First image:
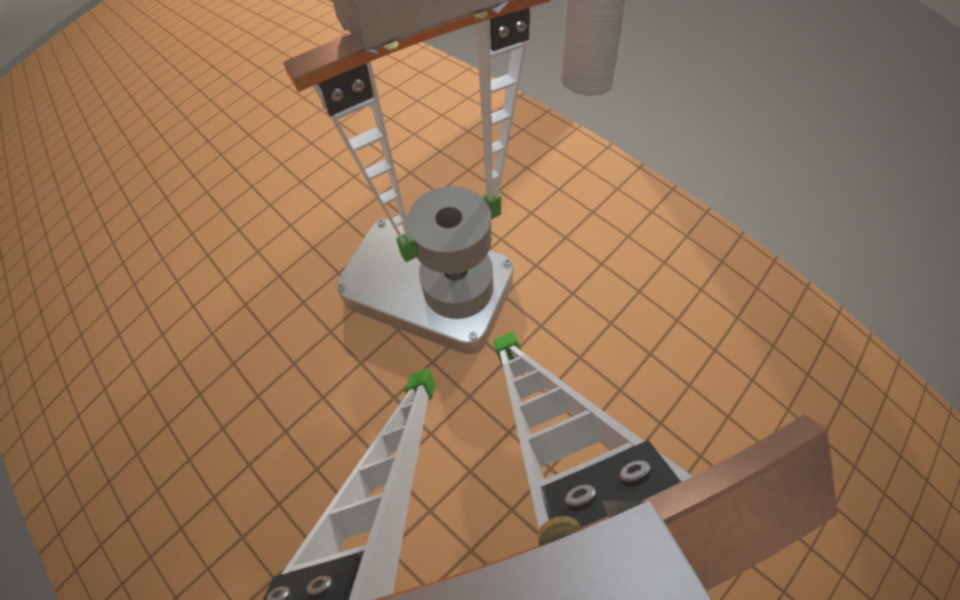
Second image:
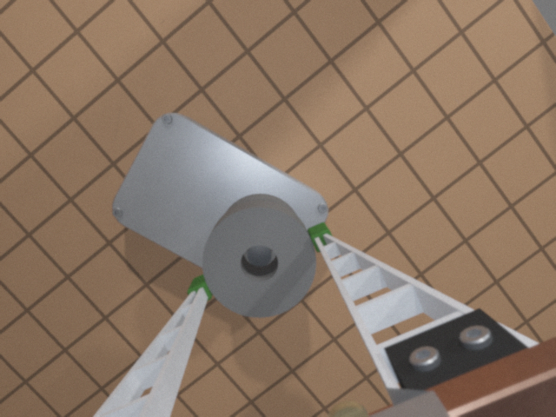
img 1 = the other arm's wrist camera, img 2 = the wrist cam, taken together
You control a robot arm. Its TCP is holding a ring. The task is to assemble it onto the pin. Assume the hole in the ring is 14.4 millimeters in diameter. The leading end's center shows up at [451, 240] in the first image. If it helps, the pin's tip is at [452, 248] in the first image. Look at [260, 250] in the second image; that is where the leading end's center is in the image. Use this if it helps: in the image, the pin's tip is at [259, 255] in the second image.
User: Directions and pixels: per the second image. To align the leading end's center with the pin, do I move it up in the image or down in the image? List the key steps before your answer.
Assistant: Leading end at [260, 250], pin at [259, 255]
Gap along the axis ≈ 3.3 mm
Pushed straight on, it lands at [260, 248]
Its miss has a component of 7.3 px up in the image
Scale that way ≈ 2.24 px/mm
Offset = 7.3 / 2.24 = 3.3 mm
Answer: Down

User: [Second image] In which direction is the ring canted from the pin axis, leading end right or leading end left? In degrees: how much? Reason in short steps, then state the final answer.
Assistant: Leading end at [260, 250]
20 mm back along its center line: [259, 263]
If it were straight, that would be at [259, 263]
The difference has a component of 0.0 px right
At about 2.62 px/mm, that's 0.0 / 2.62 = 0.0 mm
Its rear end leans asin(0.0 / 20) = 0° that way
Answer: 0°
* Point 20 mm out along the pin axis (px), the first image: [449, 226]
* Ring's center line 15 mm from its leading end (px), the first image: [449, 223]
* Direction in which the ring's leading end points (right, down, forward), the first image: [0.04, 0.49, 0.87]
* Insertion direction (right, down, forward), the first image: [0.04, 0.49, 0.87]
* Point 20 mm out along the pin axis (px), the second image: [258, 269]
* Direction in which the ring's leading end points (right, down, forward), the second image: [-0.02, -0.16, 0.99]
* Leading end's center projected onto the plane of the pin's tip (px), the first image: [452, 243]
